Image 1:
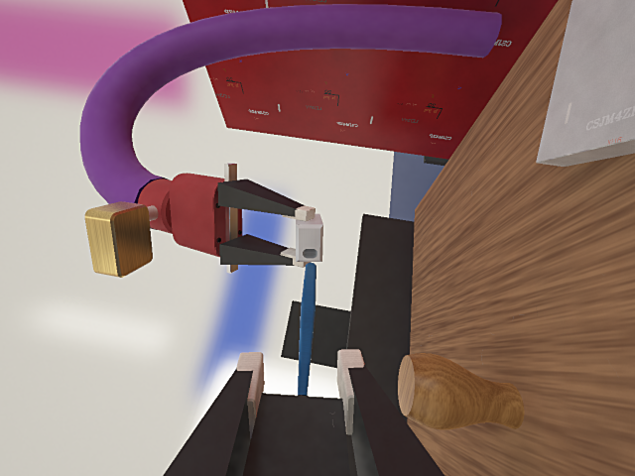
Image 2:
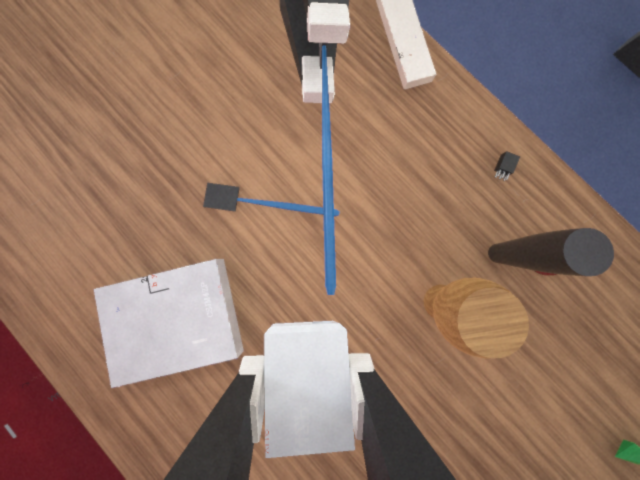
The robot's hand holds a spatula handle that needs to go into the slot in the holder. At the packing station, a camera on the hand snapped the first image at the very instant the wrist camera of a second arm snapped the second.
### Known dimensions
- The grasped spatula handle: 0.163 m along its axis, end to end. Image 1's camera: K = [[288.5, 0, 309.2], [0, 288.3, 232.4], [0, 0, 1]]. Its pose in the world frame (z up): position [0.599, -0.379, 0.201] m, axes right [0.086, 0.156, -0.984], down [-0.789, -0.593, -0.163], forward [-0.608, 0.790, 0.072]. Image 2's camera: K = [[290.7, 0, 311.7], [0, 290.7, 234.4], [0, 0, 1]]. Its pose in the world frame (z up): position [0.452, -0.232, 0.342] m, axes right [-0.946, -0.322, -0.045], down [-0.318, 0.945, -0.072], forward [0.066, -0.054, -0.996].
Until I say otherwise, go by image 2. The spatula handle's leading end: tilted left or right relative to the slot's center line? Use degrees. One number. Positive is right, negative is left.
-1.8

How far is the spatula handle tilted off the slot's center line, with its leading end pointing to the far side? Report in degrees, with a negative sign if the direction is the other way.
3.8

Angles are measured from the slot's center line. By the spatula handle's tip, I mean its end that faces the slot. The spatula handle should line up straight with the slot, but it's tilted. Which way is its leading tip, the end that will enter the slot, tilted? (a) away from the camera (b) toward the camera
a

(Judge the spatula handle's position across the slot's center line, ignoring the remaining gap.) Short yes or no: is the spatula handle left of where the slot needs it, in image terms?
No

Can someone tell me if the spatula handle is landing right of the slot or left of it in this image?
It's landing right of it.

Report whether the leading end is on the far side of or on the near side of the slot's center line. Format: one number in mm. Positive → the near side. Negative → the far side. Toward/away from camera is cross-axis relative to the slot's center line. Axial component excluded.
-0.9
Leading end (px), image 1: (311,264)
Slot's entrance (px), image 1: (310,253)
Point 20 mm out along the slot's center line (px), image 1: (311,262)
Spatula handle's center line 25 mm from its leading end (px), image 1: (310,278)
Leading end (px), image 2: (330,294)
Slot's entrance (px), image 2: (322,322)
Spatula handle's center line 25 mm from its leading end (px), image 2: (329,238)
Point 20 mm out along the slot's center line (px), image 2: (319,275)
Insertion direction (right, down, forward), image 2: [0.05, 0.97, -0.23]
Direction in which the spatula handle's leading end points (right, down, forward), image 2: [0.02, 0.99, -0.16]
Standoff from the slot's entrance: 11.4 mm
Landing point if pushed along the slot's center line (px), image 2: (332,321)
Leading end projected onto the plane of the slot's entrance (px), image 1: (310,258)

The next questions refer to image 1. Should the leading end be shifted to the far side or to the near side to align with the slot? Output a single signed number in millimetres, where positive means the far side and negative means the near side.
-4.6

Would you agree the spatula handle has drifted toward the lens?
No
